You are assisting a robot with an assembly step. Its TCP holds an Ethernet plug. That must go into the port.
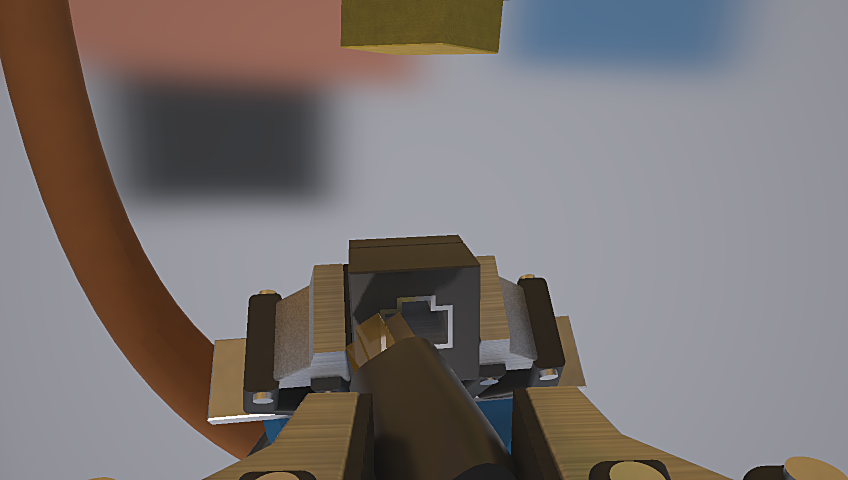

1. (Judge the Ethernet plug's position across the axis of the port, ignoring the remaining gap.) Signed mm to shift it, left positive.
-7 mm
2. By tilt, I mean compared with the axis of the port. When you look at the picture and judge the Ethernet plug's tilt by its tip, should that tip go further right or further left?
The tip should go further right.
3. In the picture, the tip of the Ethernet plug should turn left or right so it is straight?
right
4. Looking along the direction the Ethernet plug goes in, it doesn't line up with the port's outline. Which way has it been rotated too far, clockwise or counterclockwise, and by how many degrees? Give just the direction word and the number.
counterclockwise 28
